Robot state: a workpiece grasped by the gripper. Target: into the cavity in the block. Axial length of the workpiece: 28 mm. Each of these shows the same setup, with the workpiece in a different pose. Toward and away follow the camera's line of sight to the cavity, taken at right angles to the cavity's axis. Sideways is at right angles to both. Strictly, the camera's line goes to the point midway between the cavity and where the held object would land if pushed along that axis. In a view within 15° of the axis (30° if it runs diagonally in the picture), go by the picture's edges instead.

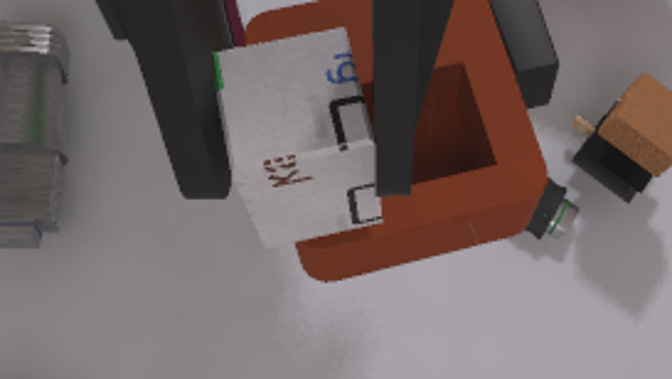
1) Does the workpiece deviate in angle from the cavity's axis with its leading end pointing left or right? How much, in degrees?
right, 1.7 deg
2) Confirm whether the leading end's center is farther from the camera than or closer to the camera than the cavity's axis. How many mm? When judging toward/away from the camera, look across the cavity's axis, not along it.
closer, 11.2 mm
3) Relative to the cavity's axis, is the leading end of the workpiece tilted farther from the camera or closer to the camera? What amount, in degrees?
closer, 2.0 deg
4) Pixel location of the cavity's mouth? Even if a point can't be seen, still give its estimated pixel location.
(422, 125)
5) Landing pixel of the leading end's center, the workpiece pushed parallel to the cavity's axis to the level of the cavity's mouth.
(314, 189)
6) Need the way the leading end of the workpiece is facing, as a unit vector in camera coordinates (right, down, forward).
[-0.04, 0.37, 0.93]

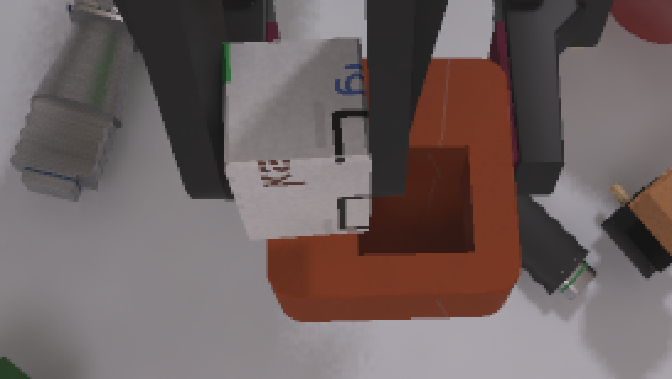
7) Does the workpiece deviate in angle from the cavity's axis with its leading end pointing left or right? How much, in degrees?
left, 1.6 deg
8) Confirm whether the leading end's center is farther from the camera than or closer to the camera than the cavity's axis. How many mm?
closer, 0.9 mm
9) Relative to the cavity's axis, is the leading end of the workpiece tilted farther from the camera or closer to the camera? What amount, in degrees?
closer, 1.4 deg
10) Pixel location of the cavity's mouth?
(414, 199)
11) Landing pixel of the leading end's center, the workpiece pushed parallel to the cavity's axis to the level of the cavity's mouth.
(312, 208)
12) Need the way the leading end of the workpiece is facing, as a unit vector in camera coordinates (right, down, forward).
[-0.10, 0.34, 0.93]

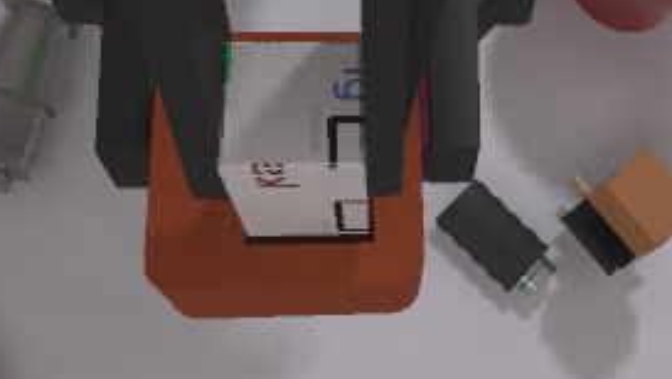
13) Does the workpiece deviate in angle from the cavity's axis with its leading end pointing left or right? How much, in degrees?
0.0 deg
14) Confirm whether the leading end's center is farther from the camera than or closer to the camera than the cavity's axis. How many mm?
0.0 mm
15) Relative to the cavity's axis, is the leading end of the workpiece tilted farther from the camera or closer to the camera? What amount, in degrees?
0.0 deg
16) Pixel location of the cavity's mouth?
(309, 184)
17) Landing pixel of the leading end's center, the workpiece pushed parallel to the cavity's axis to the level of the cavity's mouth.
(309, 184)
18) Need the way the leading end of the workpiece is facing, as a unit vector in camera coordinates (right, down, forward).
[-0.08, 0.32, 0.94]

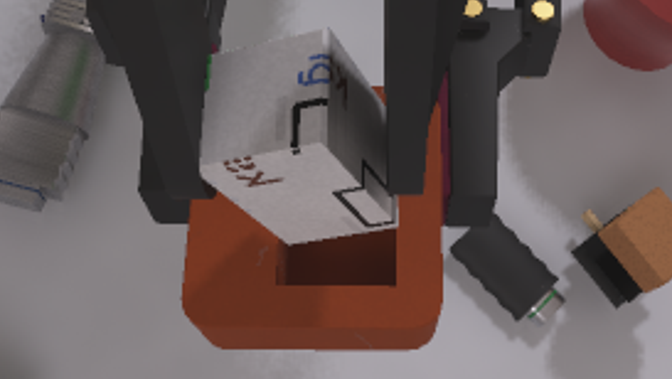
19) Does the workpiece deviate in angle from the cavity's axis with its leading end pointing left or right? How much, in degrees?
right, 20.4 deg
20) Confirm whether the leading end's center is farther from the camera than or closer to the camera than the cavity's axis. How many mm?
farther, 2.8 mm
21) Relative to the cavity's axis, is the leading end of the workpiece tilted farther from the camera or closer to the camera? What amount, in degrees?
closer, 6.6 deg
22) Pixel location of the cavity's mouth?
(337, 229)
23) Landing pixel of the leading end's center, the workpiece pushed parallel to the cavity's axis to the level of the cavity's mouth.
(347, 213)
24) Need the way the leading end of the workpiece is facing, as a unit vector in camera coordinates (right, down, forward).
[0.29, 0.37, 0.88]

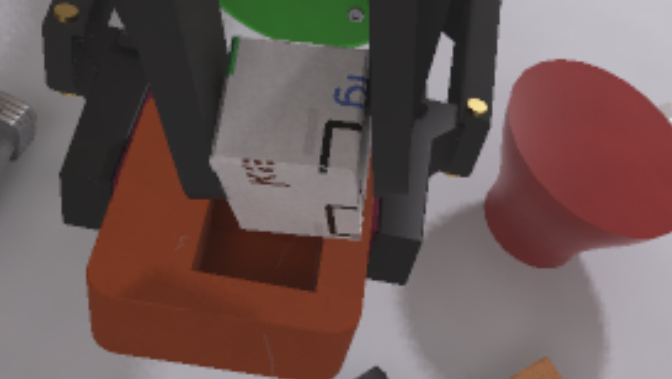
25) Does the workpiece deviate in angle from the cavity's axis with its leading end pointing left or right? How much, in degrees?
right, 9.9 deg
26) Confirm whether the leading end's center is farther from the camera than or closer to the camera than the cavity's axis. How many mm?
farther, 1.4 mm
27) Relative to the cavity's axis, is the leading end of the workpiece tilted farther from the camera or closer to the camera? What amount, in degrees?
farther, 19.6 deg
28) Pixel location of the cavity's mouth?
(264, 232)
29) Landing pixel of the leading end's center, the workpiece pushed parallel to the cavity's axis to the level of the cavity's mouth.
(297, 232)
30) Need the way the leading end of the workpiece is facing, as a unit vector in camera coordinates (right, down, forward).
[-0.08, 0.32, 0.94]

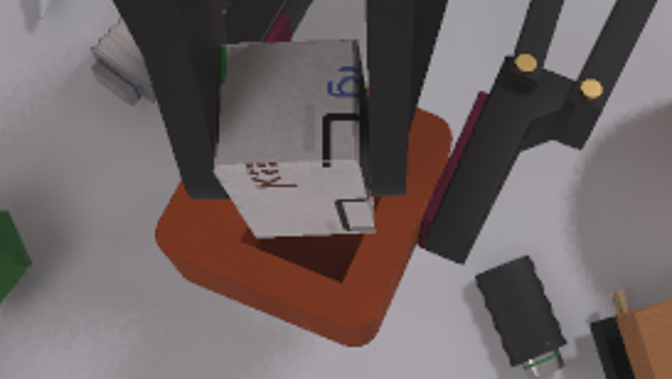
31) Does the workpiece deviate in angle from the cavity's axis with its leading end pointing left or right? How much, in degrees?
right, 3.7 deg
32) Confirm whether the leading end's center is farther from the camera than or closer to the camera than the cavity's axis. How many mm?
closer, 2.8 mm
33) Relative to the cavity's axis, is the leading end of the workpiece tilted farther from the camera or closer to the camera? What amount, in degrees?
closer, 1.1 deg
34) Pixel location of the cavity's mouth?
(314, 214)
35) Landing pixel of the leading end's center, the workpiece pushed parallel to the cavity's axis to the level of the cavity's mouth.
(324, 226)
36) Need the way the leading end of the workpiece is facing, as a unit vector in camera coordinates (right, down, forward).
[-0.01, 0.32, 0.95]

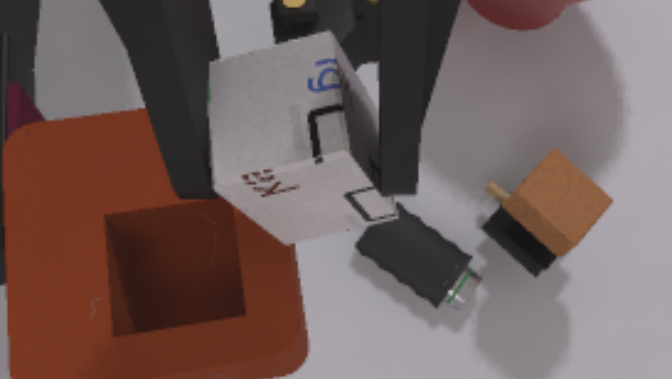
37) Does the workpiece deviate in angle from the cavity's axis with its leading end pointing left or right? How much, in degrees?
right, 13.7 deg
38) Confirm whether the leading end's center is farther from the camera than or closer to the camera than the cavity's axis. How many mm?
farther, 1.5 mm
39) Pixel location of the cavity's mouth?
(174, 264)
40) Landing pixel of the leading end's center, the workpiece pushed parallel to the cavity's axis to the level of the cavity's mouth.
(336, 190)
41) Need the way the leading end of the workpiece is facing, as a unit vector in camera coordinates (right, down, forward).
[0.17, 0.28, 0.94]

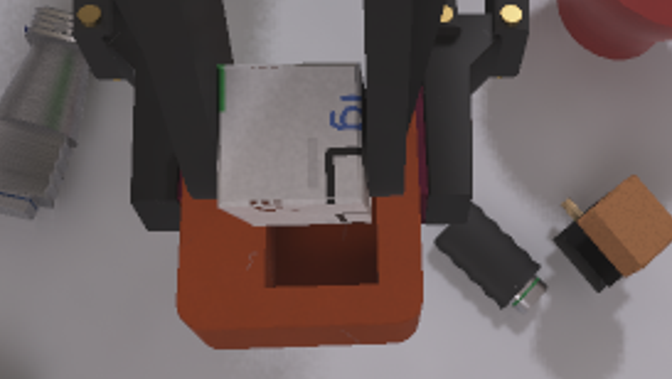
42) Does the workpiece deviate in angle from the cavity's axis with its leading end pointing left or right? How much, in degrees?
right, 4.6 deg
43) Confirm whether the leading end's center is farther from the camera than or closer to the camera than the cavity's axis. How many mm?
farther, 3.8 mm
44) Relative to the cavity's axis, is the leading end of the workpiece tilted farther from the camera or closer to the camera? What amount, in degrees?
farther, 13.2 deg
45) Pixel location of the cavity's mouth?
(321, 232)
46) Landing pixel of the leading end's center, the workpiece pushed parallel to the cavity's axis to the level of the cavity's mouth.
(321, 212)
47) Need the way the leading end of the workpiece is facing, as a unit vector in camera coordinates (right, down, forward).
[-0.05, 0.08, 1.00]
